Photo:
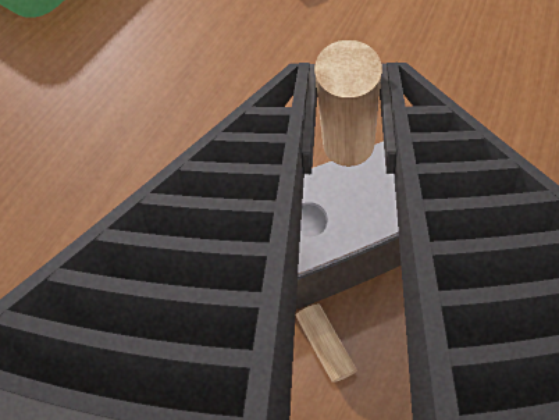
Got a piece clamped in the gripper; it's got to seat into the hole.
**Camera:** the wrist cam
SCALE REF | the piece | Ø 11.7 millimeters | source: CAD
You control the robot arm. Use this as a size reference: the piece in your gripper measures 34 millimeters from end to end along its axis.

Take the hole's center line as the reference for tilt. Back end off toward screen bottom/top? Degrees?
Toward screen top, 3°

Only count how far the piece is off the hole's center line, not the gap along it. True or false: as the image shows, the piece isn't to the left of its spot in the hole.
False

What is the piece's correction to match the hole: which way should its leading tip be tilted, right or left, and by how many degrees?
Left, 10 degrees

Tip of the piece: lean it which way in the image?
Left

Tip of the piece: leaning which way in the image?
Right
